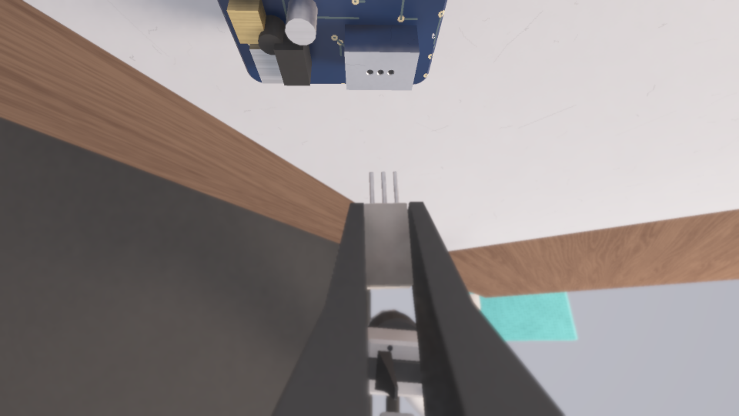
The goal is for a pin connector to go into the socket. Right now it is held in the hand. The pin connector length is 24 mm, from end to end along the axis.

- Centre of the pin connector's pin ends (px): (383, 172)
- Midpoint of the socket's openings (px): (380, 72)
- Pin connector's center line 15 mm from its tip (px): (386, 240)
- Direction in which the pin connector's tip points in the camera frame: [-0.03, -0.93, 0.37]
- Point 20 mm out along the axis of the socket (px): (382, 142)
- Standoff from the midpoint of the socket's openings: 26.7 mm
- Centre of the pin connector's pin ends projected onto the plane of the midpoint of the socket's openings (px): (380, 76)

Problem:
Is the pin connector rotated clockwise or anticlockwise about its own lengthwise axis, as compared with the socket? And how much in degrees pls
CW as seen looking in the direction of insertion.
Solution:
0.8 deg anticlockwise

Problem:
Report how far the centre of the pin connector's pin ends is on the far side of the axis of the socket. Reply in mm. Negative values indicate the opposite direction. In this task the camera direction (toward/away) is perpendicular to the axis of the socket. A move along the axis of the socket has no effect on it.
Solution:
1.2

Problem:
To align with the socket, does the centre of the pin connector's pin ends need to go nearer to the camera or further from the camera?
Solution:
Nearer
